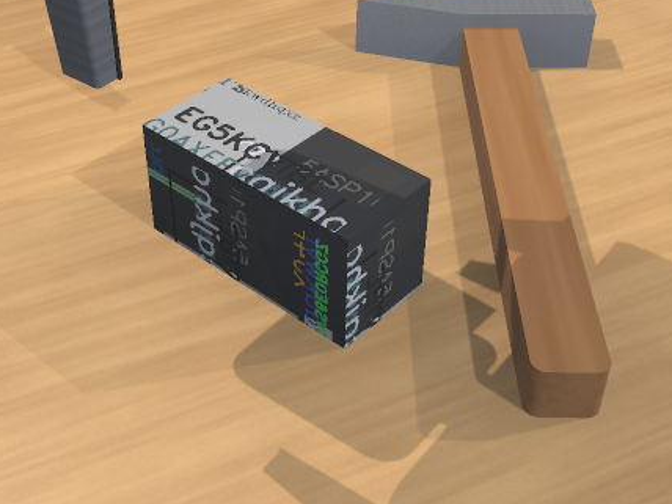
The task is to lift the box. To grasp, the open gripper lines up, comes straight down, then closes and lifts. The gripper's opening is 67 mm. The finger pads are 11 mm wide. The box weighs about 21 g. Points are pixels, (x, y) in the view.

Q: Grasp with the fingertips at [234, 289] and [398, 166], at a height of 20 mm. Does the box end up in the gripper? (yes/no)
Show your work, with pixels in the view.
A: Way in: clear.
The fingers overlap it by 16 mm from their tips.
Width at the pads: 31 mm
Once gripped, the pads press on it head-on.
Weight: about 21 g
Center of mass: [282, 205], 14 mm horizontally from the middle of where it's gripped
The pads can hold that.
Answer: yes
